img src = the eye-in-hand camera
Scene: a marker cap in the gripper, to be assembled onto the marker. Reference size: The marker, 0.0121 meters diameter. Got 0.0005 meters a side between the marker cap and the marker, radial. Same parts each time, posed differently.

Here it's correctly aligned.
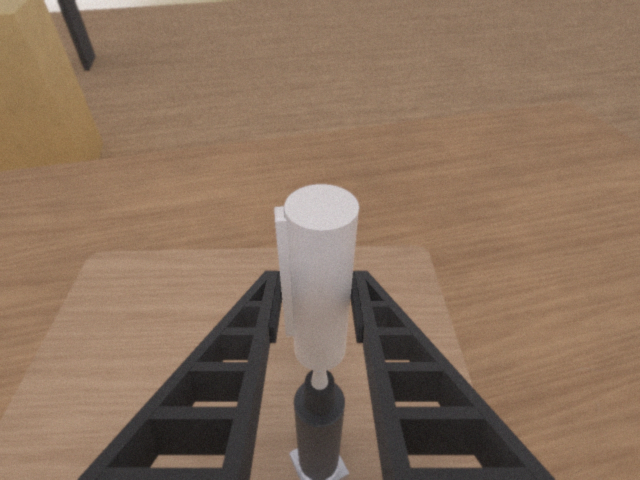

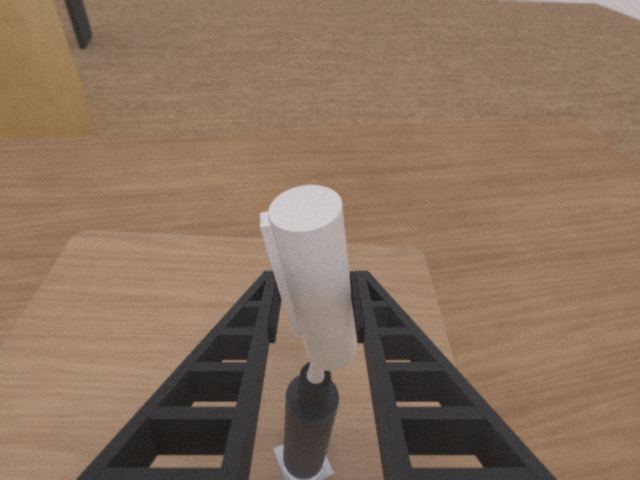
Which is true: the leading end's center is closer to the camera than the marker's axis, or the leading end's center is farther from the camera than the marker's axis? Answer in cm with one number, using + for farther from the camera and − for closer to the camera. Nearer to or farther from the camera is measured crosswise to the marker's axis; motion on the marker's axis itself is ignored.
0.25
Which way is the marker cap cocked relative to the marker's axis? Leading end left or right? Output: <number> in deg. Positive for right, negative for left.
11

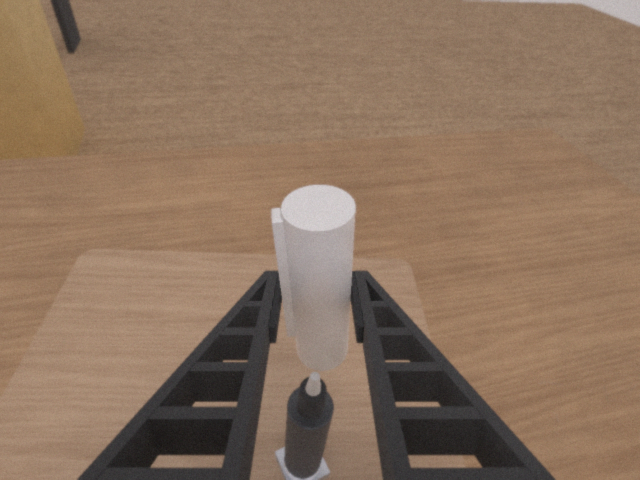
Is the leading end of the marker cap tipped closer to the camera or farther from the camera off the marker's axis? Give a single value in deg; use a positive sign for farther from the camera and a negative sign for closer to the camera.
1
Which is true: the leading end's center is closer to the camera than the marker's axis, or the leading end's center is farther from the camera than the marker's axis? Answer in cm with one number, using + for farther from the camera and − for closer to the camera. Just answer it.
-0.50
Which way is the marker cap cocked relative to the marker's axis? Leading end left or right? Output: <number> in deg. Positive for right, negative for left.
6

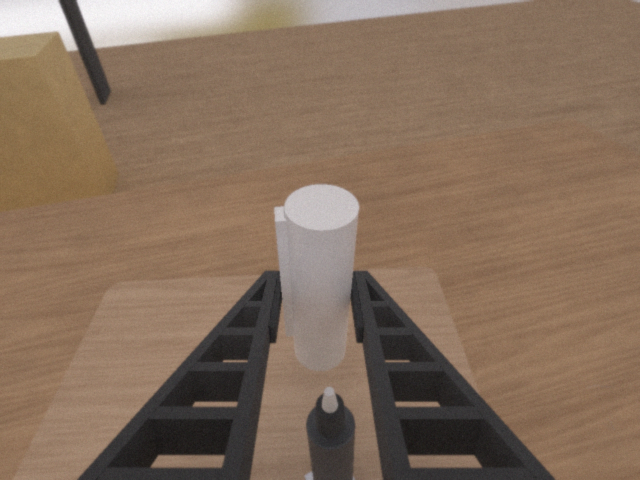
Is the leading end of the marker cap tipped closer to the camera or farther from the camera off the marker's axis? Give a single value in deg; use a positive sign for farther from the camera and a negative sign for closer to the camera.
3
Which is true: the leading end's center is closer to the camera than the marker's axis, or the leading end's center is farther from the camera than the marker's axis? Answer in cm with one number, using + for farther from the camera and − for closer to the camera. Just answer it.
0.09
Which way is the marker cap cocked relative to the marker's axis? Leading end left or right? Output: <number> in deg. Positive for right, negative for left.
-2

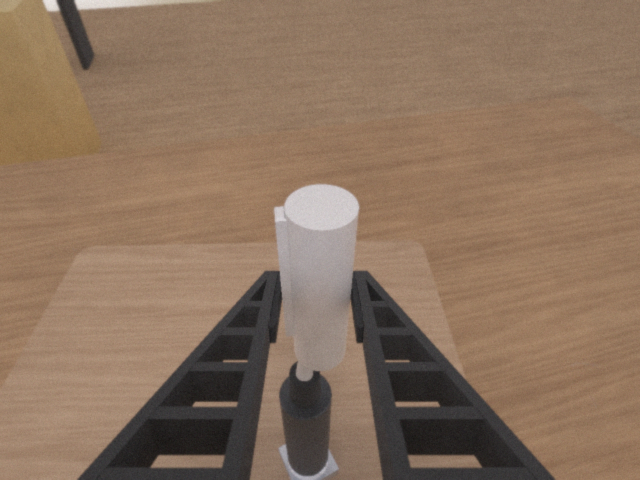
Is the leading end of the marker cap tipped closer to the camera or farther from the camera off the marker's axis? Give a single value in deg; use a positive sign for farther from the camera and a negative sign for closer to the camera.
0
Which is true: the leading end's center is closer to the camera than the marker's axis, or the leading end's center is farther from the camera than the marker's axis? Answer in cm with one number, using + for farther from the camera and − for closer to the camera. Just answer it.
-0.03
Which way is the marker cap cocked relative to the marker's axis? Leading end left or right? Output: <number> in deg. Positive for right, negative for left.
0

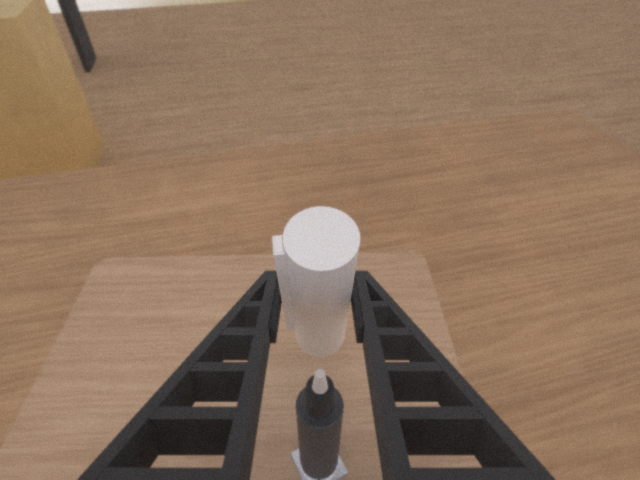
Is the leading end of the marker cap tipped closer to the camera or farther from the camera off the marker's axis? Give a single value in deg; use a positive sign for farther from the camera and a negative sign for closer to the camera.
14
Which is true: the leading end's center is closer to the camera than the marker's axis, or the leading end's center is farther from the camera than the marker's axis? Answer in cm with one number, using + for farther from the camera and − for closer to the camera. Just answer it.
0.29
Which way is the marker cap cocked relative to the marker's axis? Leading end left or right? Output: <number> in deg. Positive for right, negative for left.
0

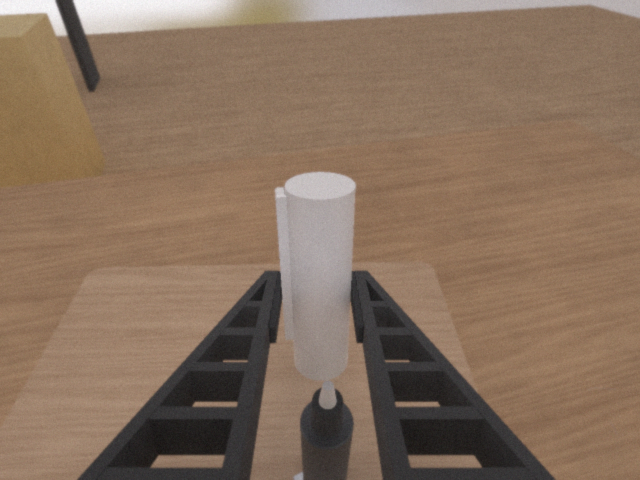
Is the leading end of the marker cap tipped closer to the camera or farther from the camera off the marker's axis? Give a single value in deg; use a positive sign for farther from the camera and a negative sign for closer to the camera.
-10
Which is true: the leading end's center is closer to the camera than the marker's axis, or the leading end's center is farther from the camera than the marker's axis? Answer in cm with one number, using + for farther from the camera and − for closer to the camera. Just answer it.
0.12
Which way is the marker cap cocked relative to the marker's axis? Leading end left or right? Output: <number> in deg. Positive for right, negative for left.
1
